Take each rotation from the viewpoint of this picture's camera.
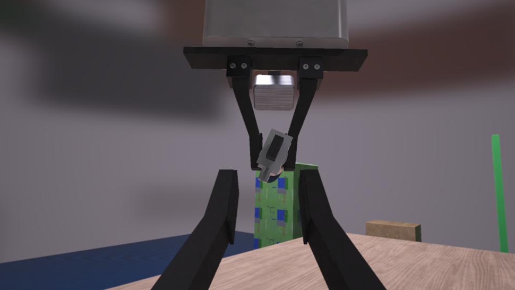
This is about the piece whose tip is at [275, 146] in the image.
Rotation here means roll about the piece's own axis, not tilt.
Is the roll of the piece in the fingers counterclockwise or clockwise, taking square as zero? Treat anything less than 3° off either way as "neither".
clockwise
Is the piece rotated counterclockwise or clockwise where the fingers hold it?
clockwise
